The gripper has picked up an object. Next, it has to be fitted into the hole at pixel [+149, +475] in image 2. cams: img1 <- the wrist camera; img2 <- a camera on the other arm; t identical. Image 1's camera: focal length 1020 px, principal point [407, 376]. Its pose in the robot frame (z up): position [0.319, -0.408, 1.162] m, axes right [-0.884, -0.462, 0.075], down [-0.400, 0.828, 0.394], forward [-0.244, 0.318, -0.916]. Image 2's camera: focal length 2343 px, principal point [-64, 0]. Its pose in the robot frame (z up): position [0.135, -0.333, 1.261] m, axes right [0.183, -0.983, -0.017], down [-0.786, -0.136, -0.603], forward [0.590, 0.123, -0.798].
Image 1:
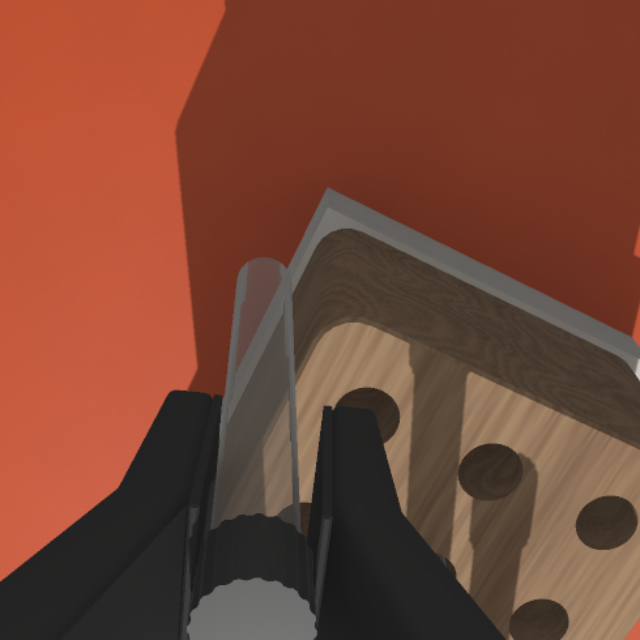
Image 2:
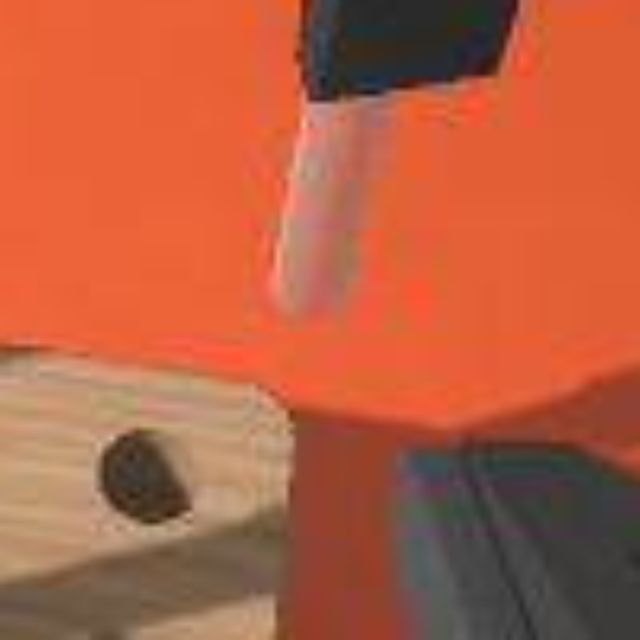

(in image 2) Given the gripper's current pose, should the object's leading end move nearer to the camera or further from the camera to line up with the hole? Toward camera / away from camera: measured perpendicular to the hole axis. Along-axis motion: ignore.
Nearer
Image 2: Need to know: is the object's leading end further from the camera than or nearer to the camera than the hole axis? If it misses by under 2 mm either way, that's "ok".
Further
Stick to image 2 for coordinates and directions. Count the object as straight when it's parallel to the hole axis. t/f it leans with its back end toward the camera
true
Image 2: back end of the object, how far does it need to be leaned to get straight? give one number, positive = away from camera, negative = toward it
+2.8°
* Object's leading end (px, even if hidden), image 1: [264, 281]
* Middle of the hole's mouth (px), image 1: [366, 418]
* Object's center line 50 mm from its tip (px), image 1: [260, 398]
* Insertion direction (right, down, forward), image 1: [-0.07, -0.39, 0.92]
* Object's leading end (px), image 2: [307, 291]
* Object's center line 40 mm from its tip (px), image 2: [339, 142]
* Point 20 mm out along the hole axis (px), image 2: [158, 405]
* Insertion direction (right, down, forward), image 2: [0.02, 0.60, 0.80]
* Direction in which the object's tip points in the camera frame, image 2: [0.03, 0.56, 0.83]
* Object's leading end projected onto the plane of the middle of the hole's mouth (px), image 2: [306, 297]
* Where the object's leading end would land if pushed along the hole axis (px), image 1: [264, 278]
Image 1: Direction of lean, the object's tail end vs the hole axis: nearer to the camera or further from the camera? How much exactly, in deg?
Further, 1.6°
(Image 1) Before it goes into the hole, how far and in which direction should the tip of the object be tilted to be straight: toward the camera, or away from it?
1.6° away from the camera
